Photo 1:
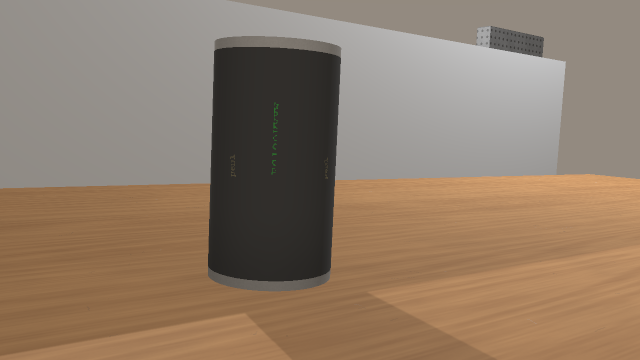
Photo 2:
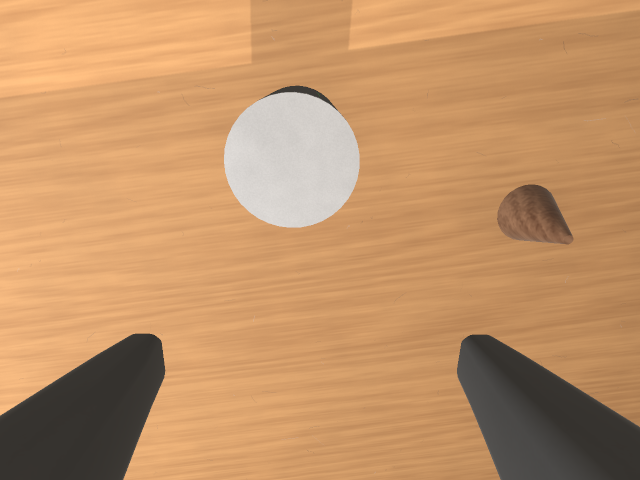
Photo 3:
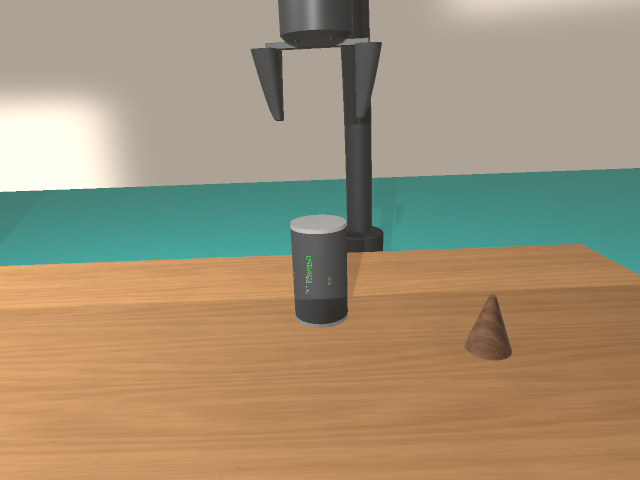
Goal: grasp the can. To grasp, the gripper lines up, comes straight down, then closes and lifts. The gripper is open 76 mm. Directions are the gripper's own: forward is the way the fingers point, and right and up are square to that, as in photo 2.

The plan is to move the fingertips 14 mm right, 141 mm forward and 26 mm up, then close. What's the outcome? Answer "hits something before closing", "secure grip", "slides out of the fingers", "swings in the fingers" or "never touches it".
hits something before closing

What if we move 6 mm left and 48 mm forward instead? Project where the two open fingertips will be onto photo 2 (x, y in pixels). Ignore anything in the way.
(187, 274) and (398, 276)

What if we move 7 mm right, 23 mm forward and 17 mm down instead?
(214, 357) and (450, 357)

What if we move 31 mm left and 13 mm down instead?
(51, 398) and (339, 398)

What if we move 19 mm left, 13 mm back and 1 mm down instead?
(59, 393) and (395, 393)
